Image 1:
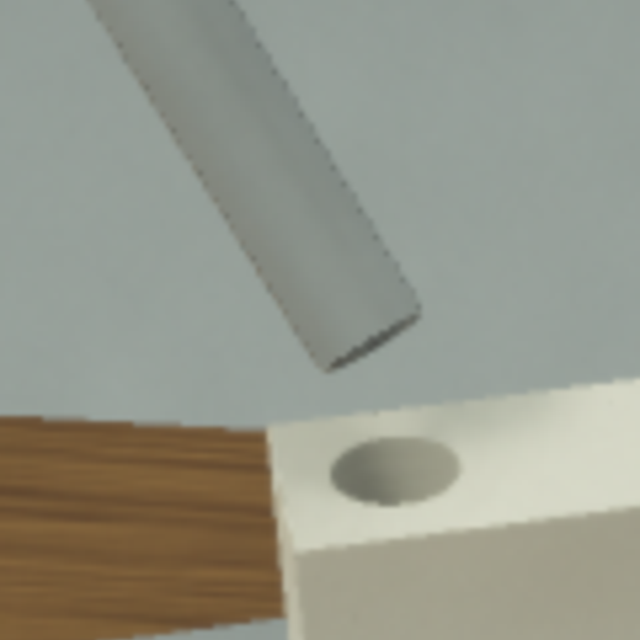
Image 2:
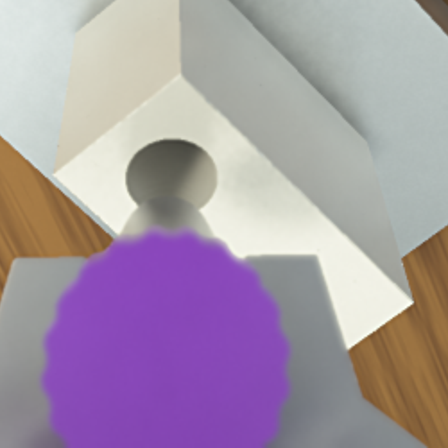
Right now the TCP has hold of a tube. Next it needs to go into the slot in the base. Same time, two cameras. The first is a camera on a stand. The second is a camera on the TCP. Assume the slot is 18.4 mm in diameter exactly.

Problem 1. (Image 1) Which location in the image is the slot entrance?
(395, 470)
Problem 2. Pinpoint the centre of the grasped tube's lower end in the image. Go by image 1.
(374, 342)
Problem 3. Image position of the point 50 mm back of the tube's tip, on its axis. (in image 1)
(173, 19)
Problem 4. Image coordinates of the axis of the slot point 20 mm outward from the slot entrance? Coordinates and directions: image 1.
(385, 345)
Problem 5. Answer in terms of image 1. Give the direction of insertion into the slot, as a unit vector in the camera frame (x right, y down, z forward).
[0.00, 0.83, 0.56]
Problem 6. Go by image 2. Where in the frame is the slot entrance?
(171, 178)
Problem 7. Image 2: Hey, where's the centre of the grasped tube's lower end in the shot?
(166, 244)
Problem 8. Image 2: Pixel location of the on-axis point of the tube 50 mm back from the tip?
(166, 277)
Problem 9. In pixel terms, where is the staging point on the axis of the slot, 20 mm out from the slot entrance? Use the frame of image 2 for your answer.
(172, 247)
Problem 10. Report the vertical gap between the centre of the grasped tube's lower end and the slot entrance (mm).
20.6 mm
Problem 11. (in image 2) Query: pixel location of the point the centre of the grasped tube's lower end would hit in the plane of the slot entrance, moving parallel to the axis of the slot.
(166, 173)
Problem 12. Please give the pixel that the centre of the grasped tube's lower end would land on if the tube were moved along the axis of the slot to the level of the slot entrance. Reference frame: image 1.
(384, 471)
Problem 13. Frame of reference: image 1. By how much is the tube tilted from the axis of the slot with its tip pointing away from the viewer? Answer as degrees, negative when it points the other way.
-22
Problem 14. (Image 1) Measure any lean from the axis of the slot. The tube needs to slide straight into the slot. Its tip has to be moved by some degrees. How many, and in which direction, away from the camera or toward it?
22 degrees, away from the camera.
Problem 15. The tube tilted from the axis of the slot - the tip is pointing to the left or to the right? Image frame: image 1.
Right
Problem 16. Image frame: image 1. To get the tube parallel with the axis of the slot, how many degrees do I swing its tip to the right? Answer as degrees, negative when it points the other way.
-27
